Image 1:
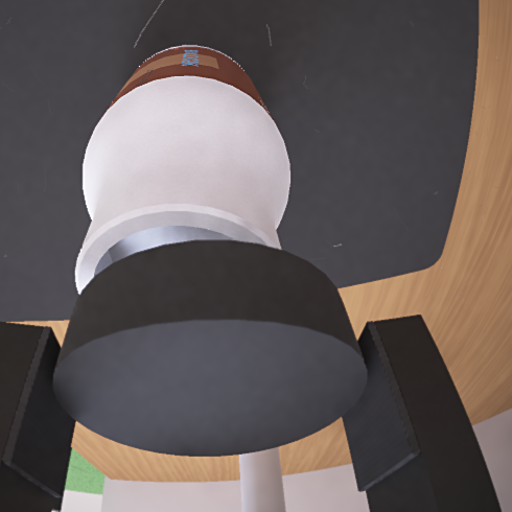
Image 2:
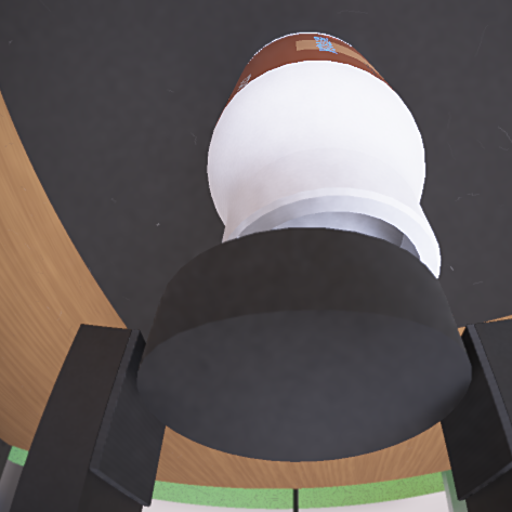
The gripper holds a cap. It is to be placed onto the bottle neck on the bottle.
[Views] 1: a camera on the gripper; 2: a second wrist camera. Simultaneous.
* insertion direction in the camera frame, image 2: [0.00, -0.54, 0.84]
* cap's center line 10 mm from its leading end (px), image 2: (304, 388)
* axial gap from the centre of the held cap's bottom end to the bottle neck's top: 13.0 mm
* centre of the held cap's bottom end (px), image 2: (303, 341)
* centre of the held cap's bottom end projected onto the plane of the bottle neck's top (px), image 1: (207, 295)
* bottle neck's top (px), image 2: (330, 288)
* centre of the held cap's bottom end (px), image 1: (209, 343)
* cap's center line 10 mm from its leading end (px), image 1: (210, 389)
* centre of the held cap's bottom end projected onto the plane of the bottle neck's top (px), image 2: (301, 290)
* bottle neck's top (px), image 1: (180, 296)
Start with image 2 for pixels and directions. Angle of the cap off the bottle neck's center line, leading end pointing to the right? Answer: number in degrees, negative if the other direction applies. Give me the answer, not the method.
0
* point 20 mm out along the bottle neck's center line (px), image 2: (338, 371)
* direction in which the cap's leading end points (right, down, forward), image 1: [0.00, -0.54, 0.84]
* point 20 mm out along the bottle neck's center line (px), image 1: (177, 375)
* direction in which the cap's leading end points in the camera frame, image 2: [0.00, -0.54, 0.84]
